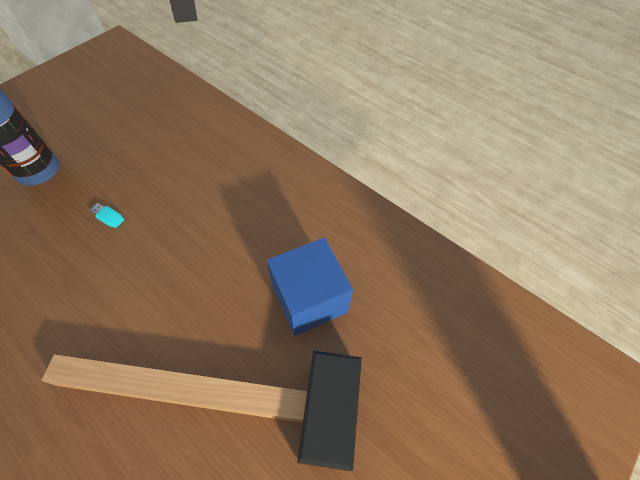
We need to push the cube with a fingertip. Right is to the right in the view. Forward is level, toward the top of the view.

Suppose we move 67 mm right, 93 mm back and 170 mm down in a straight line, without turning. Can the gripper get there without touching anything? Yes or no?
Yes
